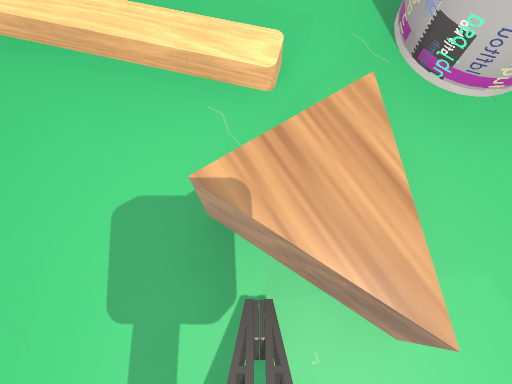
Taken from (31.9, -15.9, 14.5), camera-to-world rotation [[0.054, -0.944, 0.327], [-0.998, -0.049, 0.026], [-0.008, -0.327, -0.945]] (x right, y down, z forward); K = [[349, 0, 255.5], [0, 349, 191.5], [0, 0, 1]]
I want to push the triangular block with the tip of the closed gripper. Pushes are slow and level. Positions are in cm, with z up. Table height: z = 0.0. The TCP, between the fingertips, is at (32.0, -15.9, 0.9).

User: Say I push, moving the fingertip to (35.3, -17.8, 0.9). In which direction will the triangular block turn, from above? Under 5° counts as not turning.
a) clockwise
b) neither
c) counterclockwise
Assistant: b

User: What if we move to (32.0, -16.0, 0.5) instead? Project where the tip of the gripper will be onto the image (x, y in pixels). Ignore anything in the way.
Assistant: (262, 310)

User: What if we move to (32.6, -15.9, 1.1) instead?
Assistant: (259, 292)
